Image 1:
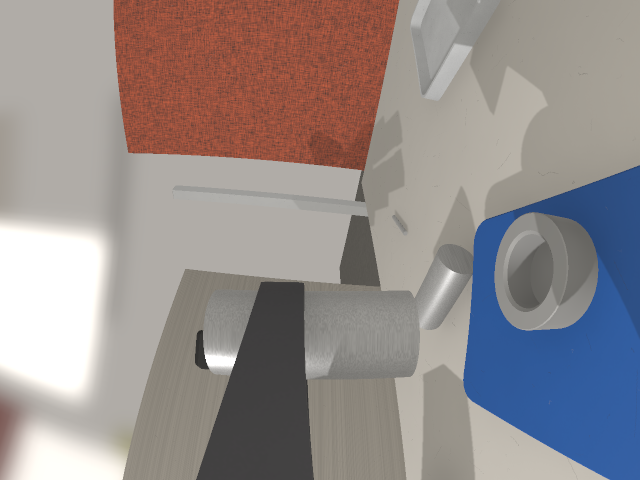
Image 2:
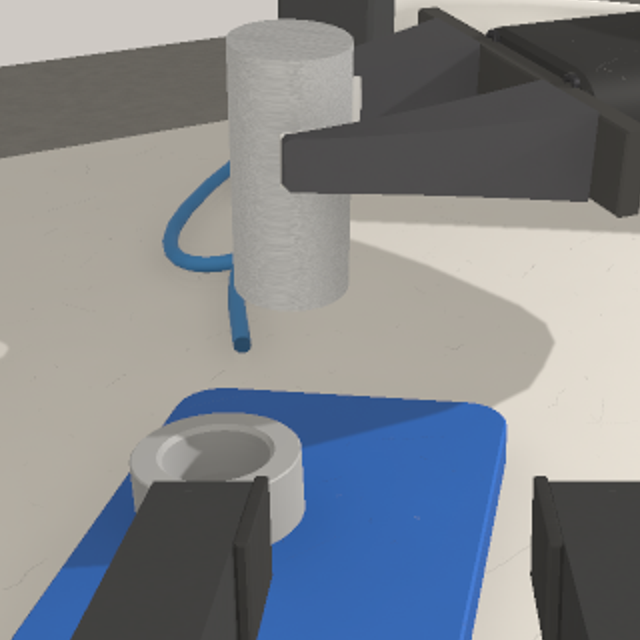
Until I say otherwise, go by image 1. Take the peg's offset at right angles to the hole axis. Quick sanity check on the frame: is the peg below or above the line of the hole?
Below
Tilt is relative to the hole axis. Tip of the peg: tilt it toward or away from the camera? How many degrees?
Away, 6°
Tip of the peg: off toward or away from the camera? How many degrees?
Toward, 6°
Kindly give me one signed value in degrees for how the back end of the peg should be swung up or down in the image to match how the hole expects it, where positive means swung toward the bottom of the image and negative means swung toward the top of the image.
-4°
